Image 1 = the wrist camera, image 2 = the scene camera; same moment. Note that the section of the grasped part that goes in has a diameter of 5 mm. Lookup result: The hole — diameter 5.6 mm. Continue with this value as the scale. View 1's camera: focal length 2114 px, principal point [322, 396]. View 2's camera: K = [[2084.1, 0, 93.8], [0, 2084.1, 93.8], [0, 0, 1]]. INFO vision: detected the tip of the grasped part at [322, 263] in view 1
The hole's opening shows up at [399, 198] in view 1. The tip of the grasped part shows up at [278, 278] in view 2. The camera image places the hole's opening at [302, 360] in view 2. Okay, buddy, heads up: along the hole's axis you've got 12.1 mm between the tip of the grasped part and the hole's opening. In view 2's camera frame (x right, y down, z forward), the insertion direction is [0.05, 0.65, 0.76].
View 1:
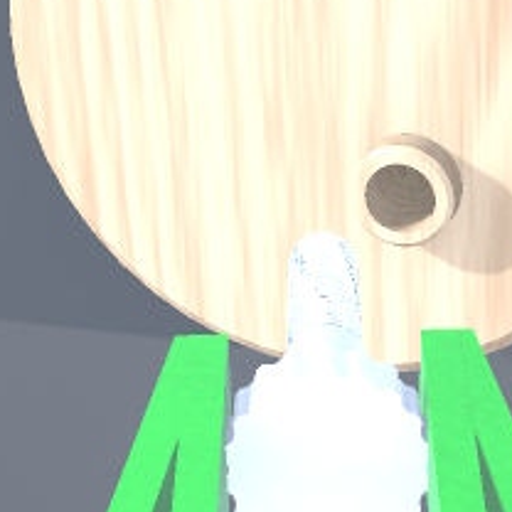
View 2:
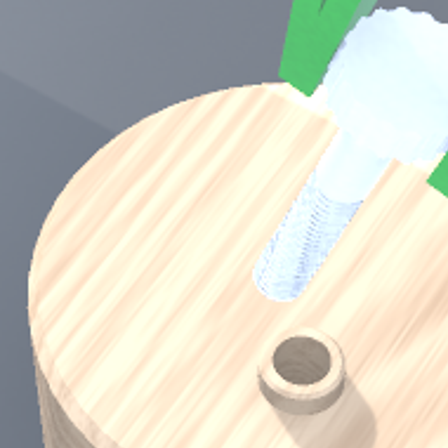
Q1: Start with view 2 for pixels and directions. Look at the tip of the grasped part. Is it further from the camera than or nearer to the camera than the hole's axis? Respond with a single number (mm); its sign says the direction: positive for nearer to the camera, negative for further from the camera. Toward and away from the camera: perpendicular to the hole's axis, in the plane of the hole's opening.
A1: -1

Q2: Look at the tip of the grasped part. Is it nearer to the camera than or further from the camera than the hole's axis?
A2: Further

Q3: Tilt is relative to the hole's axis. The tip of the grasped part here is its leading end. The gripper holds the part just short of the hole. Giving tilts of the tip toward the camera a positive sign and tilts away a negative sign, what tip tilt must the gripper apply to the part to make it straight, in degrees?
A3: +5.9°

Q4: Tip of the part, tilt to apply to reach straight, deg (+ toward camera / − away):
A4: 5.9°

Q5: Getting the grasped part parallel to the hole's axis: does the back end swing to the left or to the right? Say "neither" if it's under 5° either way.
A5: Left

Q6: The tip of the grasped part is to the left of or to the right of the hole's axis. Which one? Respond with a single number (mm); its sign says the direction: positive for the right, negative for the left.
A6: -3

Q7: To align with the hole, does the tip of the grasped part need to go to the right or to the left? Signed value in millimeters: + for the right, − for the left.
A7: 3

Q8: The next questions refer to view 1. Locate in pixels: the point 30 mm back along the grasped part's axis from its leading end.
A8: [326, 435]

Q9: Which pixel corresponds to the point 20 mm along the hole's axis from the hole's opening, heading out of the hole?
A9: [324, 301]

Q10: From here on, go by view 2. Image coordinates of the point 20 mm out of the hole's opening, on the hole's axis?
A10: [308, 233]

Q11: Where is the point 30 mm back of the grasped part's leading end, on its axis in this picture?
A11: [393, 102]

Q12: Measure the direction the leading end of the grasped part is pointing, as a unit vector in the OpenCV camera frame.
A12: [-0.23, 0.54, 0.81]

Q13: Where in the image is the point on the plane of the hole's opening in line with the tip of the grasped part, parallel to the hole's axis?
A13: [275, 353]

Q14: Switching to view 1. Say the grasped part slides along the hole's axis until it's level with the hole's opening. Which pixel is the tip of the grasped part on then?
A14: [368, 204]

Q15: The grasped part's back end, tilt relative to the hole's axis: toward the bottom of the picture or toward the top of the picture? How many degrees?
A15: Up, 3.5°

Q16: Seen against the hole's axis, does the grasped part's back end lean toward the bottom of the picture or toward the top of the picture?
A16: Up
